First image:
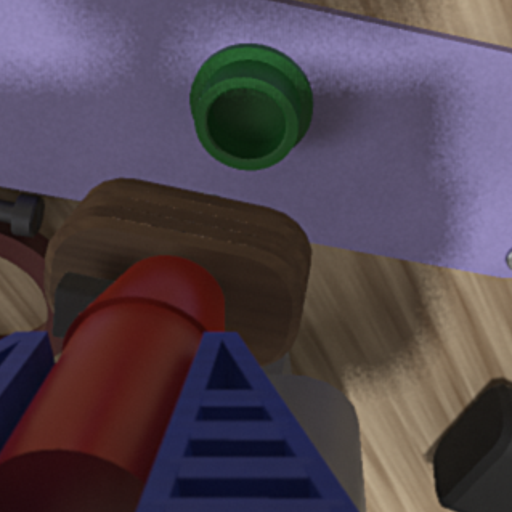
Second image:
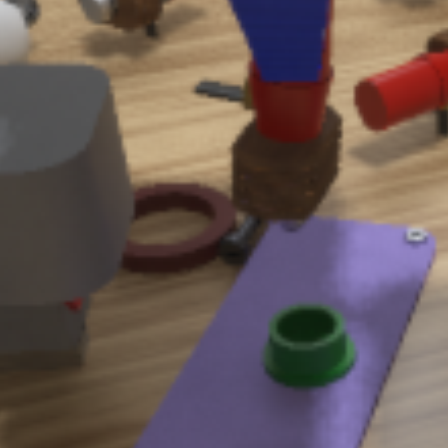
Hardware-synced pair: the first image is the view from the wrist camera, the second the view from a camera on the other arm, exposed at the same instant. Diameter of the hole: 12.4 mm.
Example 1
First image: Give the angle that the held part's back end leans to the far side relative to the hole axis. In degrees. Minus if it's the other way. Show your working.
If it were straight, the held part would be seen about 35° from end-on
It's seen about 30° from end-on
Its back end leans 35 - 30 = 5° to the near side, so its leading end points to the far side
Answer: -5

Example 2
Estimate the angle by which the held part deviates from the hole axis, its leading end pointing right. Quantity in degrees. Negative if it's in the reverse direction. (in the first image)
4

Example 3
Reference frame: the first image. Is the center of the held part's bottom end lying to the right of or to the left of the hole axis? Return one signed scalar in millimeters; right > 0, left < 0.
-1.7

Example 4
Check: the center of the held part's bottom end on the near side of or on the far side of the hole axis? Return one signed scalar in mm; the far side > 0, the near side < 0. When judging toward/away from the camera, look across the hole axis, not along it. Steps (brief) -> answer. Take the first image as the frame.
The first image: leading end at (204, 229), hole at (246, 125)
The second image: leading end at (286, 211), hole at (306, 325)
Let g be the gap along the axis, d the offset away from the first image's camera, and s the offset to the right in the first image
s ≈ -1.7 mm
In the first image it looks 14.5 mm out along the axis: 0.46 g + 0.89 d + 0.01 s = 14.5
In the second image it looks 22.7 mm out along the axis: 0.8 g + 0.27 d - 0.53 s = 22.7
Solving: g = 26.3 mm, d = 2.7 mm
Answer: 2.7

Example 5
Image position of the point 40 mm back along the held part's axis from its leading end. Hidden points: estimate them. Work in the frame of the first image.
(109, 439)

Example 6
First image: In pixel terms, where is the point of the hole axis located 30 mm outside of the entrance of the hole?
(217, 232)

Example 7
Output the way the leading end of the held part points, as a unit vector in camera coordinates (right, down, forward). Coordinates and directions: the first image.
[0.02, -0.44, 0.90]

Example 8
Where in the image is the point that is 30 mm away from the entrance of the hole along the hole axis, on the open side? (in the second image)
(294, 201)

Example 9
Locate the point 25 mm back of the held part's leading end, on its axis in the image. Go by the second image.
(289, 92)

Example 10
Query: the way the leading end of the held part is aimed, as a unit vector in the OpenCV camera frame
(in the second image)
[-0.10, 0.76, 0.64]

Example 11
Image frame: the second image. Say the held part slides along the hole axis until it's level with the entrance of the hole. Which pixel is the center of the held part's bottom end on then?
(297, 318)

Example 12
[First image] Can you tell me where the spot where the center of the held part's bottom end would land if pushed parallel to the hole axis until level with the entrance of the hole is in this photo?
(231, 137)
